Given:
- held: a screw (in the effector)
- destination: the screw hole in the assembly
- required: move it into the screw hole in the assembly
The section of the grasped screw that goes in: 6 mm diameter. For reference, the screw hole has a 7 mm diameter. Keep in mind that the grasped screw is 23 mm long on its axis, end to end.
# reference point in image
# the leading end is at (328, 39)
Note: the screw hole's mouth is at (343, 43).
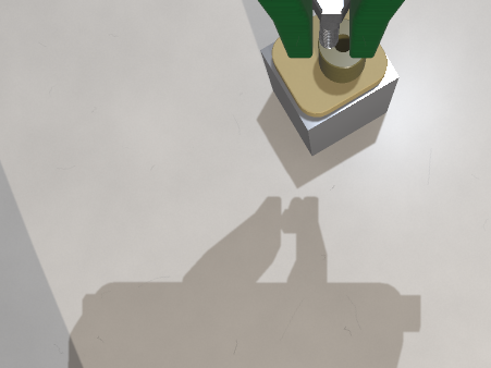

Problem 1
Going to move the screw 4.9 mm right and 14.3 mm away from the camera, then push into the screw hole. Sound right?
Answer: No. Swing the screw's rear end 2° left, pivoting on its leading end. Then make that move, and slide it straight in.
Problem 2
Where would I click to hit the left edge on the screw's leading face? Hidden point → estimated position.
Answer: (319, 39)
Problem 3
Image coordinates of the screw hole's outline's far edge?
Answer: (343, 33)
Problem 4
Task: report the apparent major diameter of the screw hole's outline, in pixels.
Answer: 19 px
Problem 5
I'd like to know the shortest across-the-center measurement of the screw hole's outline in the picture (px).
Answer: 18 px
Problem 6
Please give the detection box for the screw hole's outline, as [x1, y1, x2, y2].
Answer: [333, 34, 352, 52]
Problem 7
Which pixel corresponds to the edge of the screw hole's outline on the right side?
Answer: (352, 43)
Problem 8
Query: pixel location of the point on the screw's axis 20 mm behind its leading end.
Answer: (331, 2)
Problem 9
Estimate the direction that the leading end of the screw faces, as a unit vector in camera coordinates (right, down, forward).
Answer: [-0.03, 0.02, 1.00]
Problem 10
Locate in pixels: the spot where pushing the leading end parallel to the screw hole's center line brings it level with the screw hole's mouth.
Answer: (328, 80)
